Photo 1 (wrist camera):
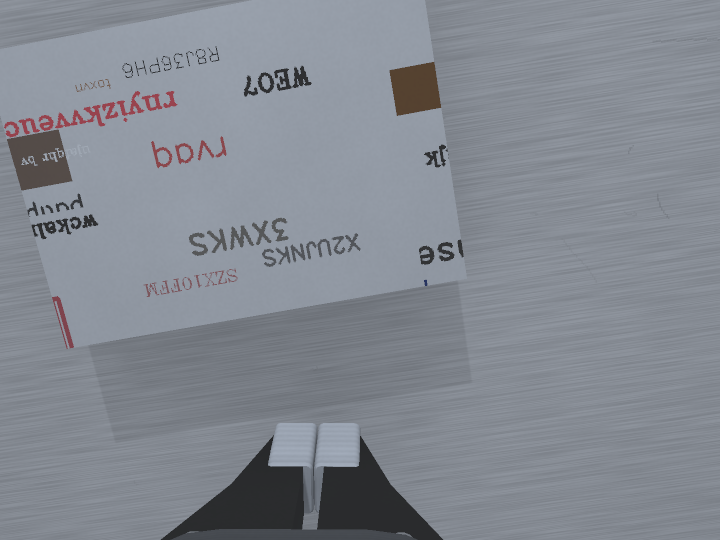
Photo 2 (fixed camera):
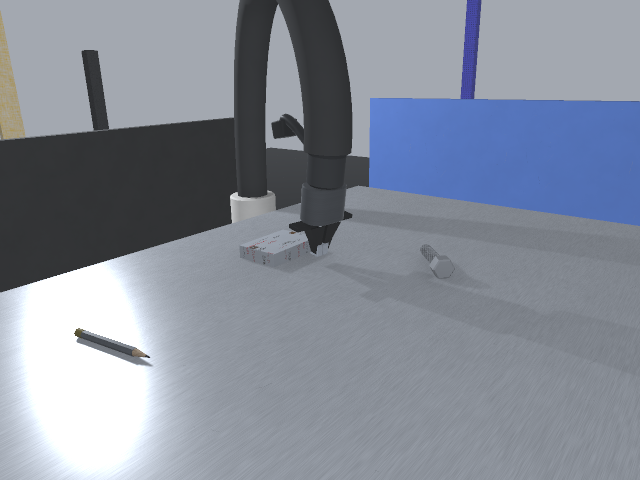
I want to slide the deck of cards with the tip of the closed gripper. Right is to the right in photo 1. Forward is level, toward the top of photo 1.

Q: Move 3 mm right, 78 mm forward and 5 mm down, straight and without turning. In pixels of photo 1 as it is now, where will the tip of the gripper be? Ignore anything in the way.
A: (330, 123)

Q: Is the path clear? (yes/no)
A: no
